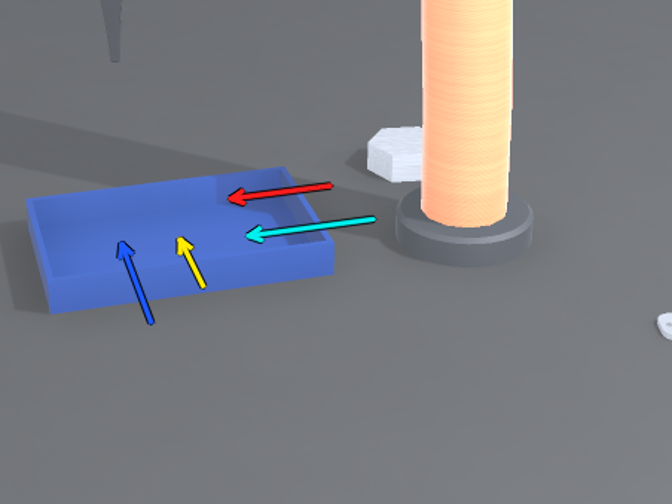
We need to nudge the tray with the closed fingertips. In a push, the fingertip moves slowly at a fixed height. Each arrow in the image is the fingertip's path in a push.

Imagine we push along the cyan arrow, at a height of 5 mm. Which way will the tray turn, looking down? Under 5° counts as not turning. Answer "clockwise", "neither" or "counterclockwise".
neither
